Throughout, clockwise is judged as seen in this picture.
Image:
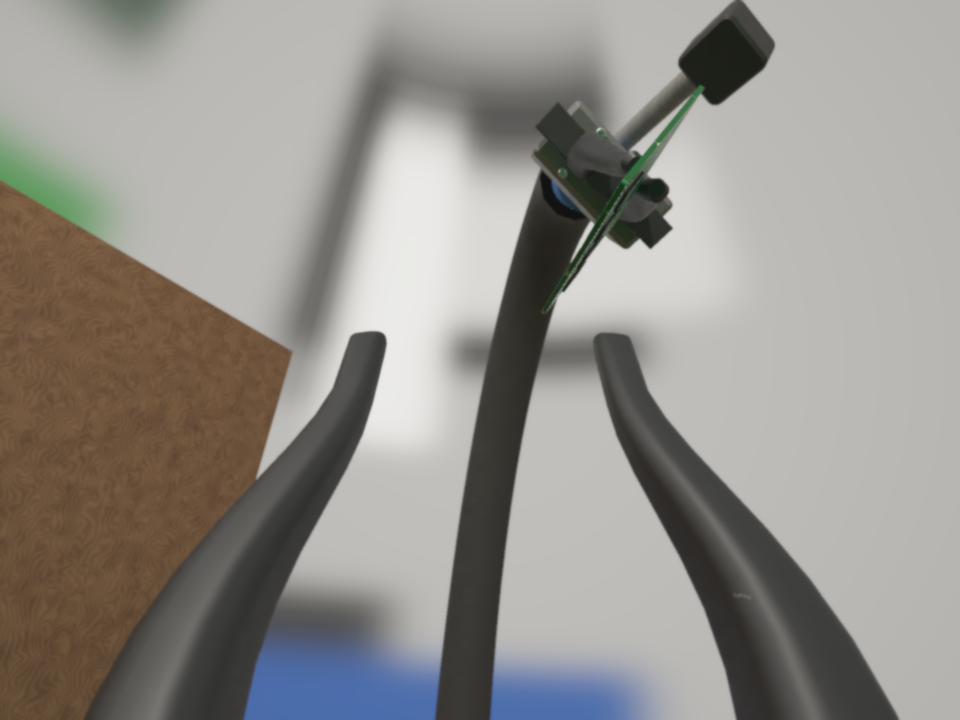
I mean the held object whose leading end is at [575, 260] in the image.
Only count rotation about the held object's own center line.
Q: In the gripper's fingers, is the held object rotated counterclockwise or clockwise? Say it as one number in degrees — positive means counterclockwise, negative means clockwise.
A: +17
